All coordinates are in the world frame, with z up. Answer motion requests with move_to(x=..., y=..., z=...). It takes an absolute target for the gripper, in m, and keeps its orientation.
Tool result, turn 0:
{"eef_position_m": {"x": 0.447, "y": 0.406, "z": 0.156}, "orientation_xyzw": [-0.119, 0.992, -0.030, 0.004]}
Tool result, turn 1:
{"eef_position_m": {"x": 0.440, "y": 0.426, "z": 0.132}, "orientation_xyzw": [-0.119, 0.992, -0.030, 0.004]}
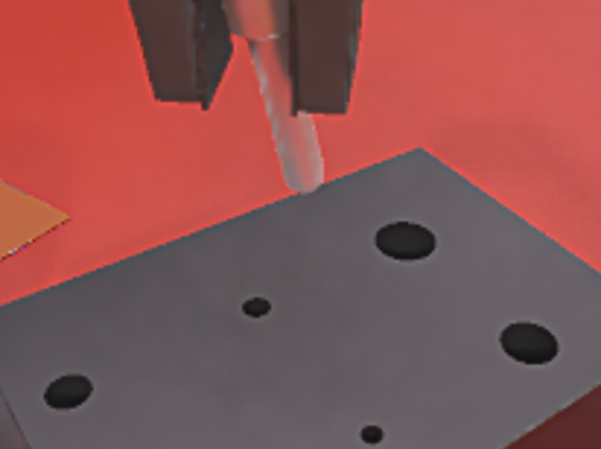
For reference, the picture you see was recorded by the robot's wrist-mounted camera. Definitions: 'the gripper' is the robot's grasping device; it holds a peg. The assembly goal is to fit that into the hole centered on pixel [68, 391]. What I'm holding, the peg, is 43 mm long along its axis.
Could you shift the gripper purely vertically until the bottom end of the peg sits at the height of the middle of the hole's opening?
move_to(x=0.440, y=0.426, z=0.095)
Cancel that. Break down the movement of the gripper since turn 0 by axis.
{"x": -0.007, "y": 0.020, "z": -0.024}
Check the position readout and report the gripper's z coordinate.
0.132 m
